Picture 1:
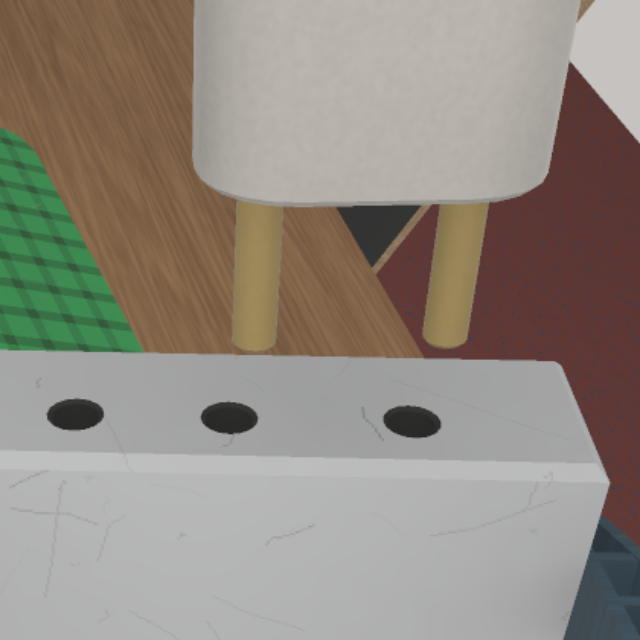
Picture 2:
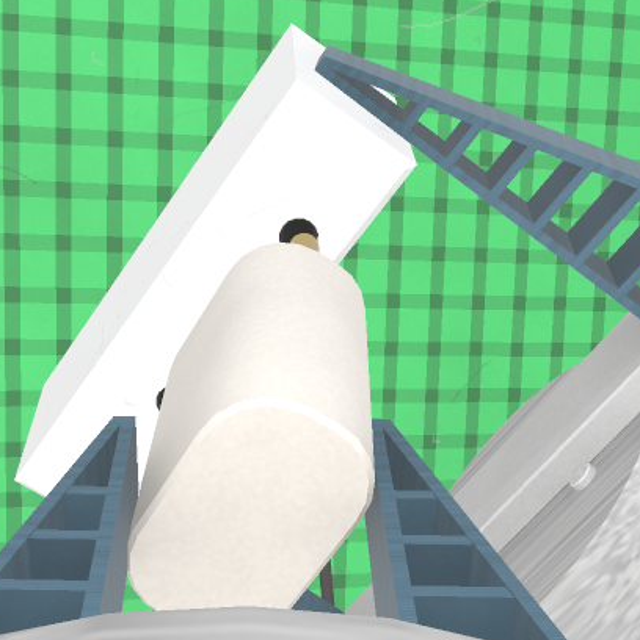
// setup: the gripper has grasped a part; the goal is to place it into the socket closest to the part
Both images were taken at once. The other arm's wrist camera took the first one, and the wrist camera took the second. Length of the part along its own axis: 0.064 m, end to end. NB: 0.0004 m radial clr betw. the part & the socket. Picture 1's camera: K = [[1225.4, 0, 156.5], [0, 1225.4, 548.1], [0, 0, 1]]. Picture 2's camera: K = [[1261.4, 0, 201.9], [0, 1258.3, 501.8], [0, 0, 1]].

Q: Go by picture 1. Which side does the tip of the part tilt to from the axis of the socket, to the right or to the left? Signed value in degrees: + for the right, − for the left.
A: +1
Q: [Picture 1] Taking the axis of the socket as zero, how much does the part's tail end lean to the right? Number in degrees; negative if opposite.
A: -1
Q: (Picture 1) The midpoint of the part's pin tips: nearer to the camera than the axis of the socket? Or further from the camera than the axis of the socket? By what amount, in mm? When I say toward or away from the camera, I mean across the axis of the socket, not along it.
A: 0.4 mm further
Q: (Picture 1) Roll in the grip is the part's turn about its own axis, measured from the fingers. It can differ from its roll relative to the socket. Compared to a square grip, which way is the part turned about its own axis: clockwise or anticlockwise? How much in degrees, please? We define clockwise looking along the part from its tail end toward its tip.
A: 30 degrees clockwise
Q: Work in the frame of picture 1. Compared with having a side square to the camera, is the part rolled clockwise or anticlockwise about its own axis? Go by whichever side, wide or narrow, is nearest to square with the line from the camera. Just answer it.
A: Anticlockwise
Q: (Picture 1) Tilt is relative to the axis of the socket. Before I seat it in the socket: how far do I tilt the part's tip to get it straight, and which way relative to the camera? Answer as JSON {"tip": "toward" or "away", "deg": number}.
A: {"tip": "away", "deg": 3}
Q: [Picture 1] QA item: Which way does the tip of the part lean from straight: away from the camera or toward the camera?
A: The tip leans 3° toward the camera.
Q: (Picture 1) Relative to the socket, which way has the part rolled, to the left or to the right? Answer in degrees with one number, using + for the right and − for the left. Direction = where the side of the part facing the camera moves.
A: +4
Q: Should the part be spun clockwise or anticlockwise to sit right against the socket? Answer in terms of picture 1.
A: clockwise
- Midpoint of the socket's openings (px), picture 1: [320, 419]
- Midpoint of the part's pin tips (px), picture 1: [348, 343]
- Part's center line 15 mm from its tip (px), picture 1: [363, 196]
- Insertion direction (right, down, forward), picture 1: [0.00, 0.77, 0.64]
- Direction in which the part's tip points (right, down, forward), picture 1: [0.01, 0.80, 0.60]
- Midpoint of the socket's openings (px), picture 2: [262, 284]
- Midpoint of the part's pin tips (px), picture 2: [270, 297]
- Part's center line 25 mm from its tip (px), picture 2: [262, 370]
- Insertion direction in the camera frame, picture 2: [0.04, -0.54, 0.84]
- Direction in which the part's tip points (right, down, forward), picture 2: [0.09, -0.53, 0.85]
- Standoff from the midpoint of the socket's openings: 9.1 mm
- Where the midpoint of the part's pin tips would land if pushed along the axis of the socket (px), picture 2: [269, 274]
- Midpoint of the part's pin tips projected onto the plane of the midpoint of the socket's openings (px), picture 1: [339, 419]
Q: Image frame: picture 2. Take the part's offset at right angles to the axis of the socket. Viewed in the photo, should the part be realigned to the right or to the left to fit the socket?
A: Left
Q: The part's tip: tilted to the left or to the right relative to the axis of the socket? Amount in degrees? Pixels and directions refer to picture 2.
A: 3 degrees right
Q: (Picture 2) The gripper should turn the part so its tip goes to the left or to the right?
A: So the tip goes to the left.
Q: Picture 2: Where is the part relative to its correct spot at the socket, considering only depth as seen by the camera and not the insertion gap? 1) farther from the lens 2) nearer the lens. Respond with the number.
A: 2
